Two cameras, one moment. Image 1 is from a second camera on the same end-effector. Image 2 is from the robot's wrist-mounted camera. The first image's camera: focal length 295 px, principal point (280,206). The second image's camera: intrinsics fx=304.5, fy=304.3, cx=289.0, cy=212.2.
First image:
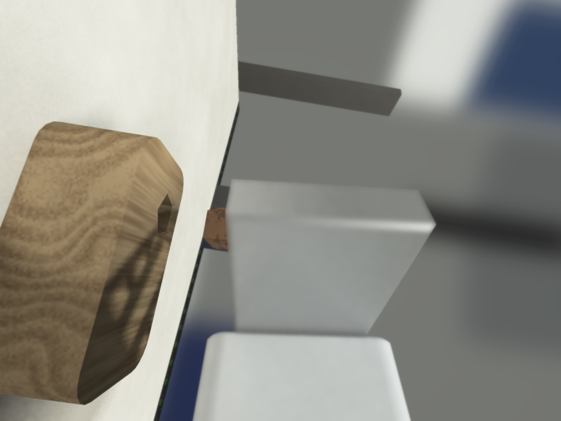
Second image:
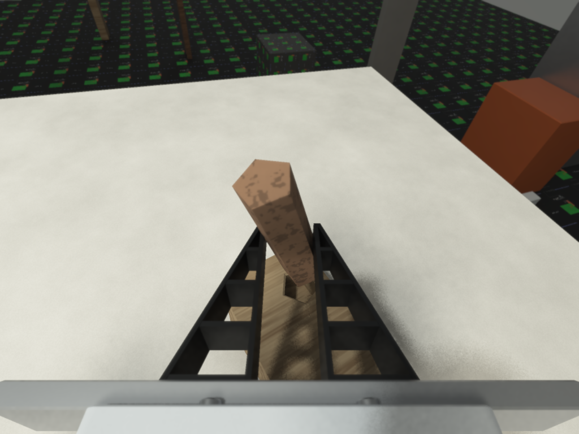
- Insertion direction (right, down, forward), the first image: [-0.99, -0.15, -0.03]
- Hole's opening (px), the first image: (166,214)
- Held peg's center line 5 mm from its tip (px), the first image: (224,227)
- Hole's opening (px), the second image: (300,285)

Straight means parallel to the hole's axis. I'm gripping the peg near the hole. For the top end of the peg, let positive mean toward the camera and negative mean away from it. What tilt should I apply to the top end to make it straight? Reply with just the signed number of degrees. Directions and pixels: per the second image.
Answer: -13
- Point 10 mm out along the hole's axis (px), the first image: (189,218)

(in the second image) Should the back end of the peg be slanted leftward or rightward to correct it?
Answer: It should be slanted rightward.
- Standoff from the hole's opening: 20.8 mm
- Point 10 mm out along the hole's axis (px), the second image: (302,275)
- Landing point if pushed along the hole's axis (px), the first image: (163,218)
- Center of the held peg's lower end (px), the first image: (213,226)

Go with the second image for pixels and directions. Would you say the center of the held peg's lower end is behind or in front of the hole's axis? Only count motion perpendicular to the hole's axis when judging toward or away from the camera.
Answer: In front
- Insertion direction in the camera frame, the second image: [-0.06, 0.67, 0.74]
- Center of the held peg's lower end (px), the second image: (303,267)
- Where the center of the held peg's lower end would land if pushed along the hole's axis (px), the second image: (299,289)
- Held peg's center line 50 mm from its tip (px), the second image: (277,210)
